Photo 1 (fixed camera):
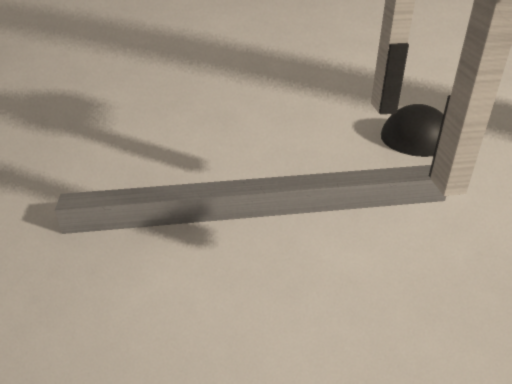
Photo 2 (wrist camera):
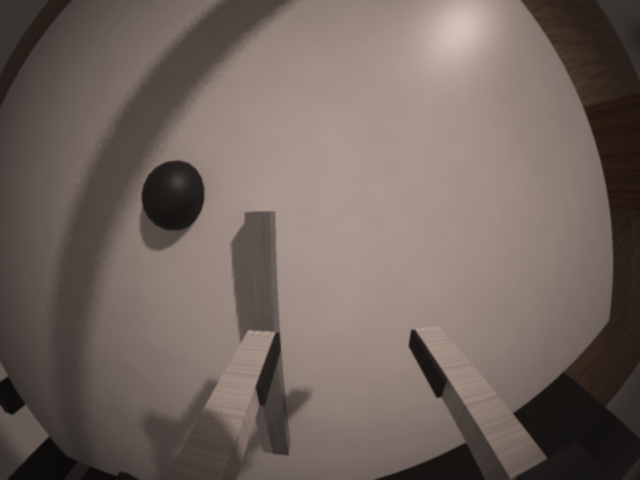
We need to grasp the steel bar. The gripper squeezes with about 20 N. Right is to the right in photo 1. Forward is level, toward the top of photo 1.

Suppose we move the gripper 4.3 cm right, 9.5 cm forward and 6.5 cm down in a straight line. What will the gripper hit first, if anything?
The dome
